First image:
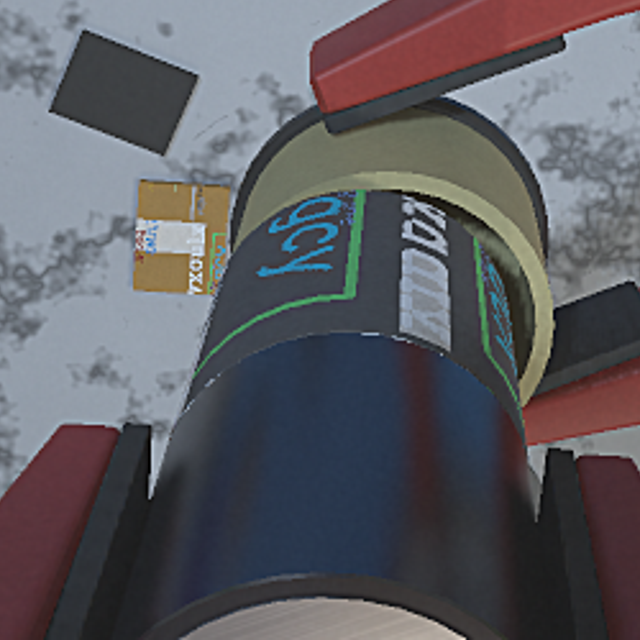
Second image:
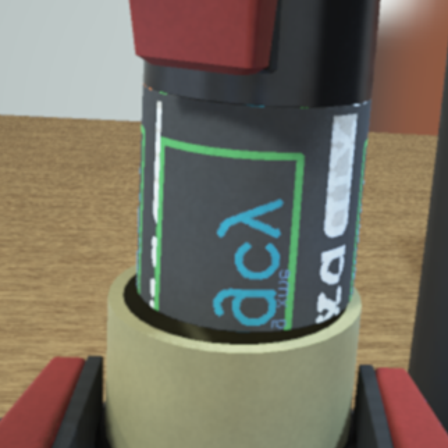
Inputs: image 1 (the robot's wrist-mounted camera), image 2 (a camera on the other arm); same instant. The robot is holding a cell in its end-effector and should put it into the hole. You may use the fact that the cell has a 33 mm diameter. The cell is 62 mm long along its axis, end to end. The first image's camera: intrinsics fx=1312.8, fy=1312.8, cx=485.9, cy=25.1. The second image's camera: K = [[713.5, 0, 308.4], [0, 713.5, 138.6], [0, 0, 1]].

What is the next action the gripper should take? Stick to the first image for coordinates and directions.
Move the cell 3 mm right. Then slide it straight in.
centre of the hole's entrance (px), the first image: (386, 327)
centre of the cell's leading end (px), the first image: (361, 325)
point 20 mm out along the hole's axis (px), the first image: (381, 431)
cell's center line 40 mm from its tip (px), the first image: (340, 569)
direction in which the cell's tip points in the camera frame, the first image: [-0.05, -0.28, 0.96]
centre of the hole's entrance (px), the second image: (237, 291)
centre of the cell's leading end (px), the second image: (246, 284)
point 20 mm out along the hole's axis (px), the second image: (245, 162)
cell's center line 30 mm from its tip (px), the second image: (258, 91)
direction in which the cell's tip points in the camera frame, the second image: [-0.08, 0.98, 0.20]
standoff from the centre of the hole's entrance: 0 mm
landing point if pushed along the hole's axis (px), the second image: (246, 285)
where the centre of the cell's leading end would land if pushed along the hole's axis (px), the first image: (361, 324)
